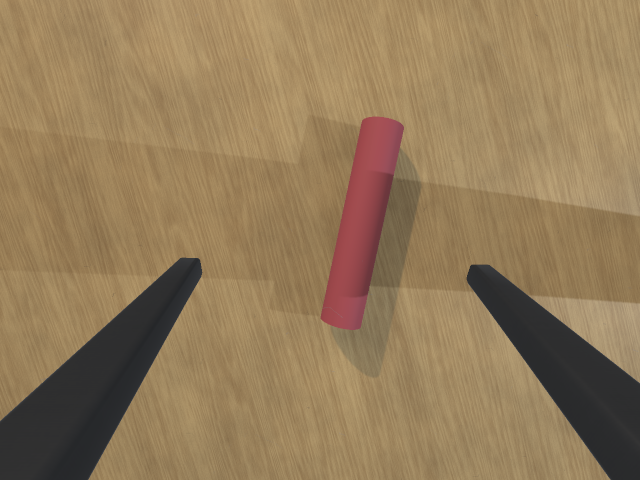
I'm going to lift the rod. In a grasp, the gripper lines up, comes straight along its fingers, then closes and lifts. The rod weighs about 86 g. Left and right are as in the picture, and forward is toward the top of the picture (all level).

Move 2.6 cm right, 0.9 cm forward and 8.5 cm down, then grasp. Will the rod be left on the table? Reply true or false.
true

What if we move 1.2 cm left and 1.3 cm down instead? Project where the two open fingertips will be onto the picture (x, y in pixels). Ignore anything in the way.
[182, 262] and [423, 267]

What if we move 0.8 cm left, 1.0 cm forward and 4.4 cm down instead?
[216, 234] and [410, 239]

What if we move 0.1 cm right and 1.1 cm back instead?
[204, 296] and [470, 301]

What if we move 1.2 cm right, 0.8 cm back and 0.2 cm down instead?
[235, 287] and [496, 292]
